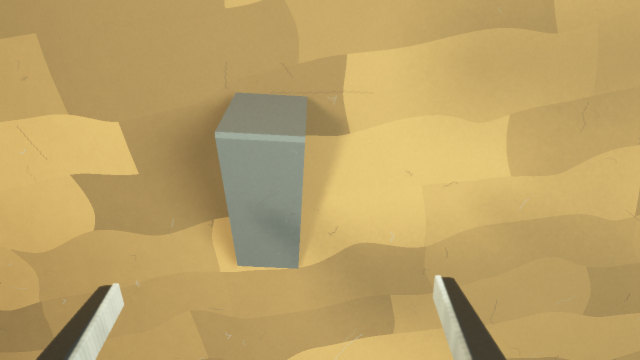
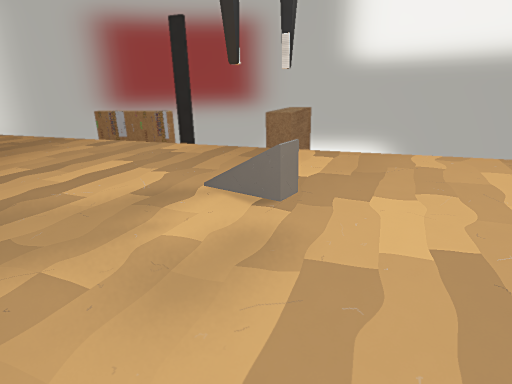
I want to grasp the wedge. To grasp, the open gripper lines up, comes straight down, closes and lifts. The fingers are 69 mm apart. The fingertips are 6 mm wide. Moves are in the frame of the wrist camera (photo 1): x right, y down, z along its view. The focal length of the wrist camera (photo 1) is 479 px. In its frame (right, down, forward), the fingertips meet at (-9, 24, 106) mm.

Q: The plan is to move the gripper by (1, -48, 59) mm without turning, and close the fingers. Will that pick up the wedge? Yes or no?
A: No
